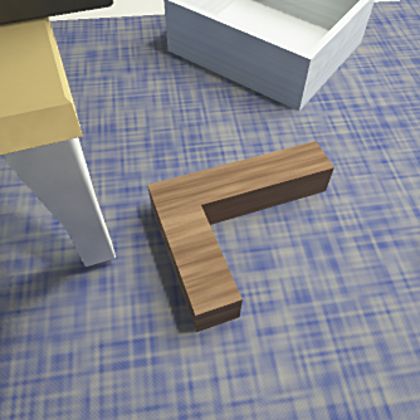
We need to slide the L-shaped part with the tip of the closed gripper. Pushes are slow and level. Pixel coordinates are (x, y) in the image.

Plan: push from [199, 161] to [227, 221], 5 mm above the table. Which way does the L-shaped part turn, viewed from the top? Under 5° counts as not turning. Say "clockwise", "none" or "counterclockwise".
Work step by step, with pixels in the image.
In the image, it goes mostly down.
The center of mass is at [227, 214].
The push's line passes through the center of mass.
Pushing down, through the center of mass, slides it with almost no turn.
Answer: none
